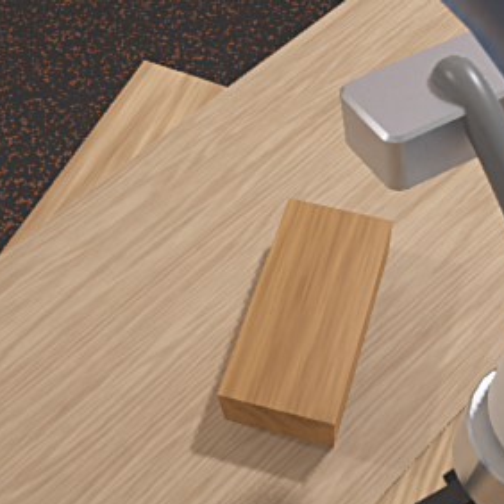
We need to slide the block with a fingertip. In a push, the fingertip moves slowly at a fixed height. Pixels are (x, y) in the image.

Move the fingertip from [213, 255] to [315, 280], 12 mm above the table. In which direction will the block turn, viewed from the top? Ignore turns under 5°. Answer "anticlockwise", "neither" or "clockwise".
clockwise
